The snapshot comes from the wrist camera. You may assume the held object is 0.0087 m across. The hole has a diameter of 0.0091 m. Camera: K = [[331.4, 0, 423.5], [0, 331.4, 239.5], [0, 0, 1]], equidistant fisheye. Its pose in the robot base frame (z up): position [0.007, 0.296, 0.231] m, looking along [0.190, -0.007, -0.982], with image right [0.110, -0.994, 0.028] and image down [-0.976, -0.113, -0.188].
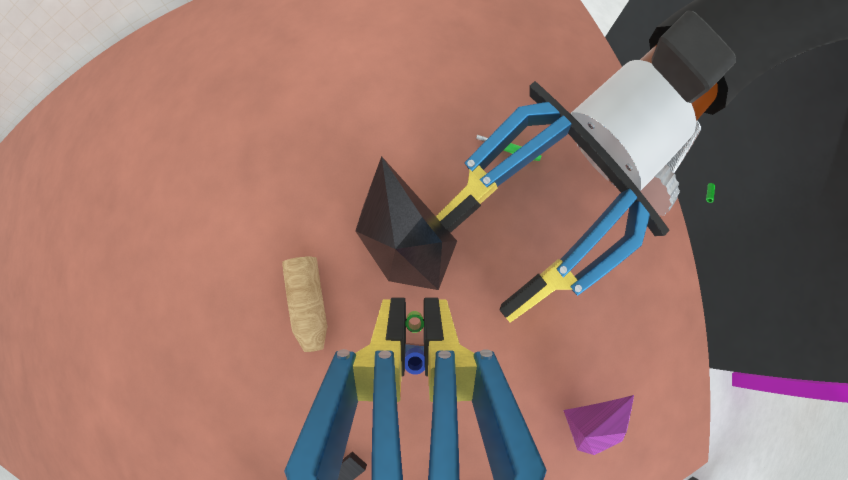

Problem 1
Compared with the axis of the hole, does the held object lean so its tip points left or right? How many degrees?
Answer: 0°
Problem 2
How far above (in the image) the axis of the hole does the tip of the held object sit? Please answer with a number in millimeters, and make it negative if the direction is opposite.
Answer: 28.8
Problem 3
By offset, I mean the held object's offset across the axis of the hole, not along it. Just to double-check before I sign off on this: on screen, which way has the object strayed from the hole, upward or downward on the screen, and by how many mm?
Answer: Upward, 28.8 mm
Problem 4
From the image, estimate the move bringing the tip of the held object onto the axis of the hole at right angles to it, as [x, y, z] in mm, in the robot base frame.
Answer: [-28.6, -3.5, 0.0]
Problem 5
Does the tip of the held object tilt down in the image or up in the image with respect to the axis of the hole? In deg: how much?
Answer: up, 3°
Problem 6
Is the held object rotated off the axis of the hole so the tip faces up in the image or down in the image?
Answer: up
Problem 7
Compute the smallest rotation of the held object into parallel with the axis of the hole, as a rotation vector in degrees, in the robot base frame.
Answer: [-1, 3, 0]
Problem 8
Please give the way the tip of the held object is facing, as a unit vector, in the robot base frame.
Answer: [0.06, 0.01, -1.00]
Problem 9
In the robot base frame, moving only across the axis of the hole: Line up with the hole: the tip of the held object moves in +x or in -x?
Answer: -x
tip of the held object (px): (414, 319)
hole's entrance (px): (415, 363)
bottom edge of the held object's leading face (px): (414, 327)
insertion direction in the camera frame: [-0.03, 0.19, 0.98]
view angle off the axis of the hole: 11°
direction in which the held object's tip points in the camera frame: [-0.03, 0.13, 0.99]
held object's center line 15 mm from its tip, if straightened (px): (414, 320)
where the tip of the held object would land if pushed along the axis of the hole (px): (414, 316)
